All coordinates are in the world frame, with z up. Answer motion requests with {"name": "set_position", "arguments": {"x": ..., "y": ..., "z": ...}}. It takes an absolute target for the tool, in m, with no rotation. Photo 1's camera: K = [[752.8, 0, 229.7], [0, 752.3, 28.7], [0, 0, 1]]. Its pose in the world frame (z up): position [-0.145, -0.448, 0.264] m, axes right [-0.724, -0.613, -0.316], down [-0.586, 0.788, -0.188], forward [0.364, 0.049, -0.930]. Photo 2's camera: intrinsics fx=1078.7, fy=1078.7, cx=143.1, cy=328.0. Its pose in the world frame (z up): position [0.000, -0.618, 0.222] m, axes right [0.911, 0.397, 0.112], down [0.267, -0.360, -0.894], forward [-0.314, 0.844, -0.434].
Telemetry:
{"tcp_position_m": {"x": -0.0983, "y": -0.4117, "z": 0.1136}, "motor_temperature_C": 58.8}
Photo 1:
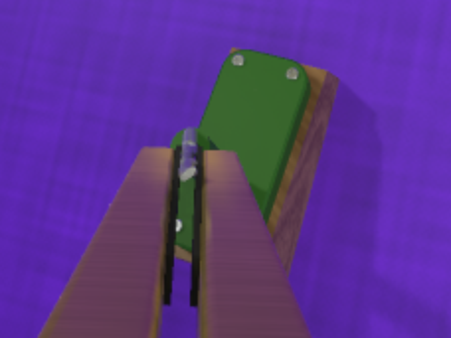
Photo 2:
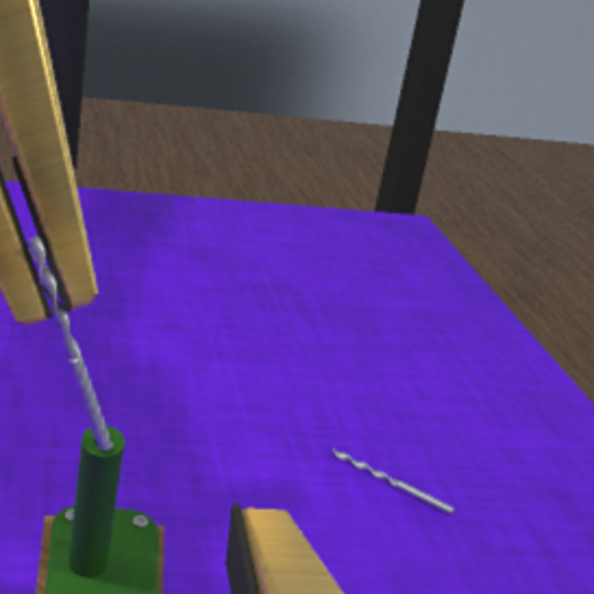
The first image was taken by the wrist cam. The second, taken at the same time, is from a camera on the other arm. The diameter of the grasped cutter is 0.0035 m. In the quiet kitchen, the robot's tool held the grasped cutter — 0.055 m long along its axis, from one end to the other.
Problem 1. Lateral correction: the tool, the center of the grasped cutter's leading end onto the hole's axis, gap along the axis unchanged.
{"name": "set_position", "arguments": {"x": -0.1004, "y": -0.4092, "z": 0.1144}}
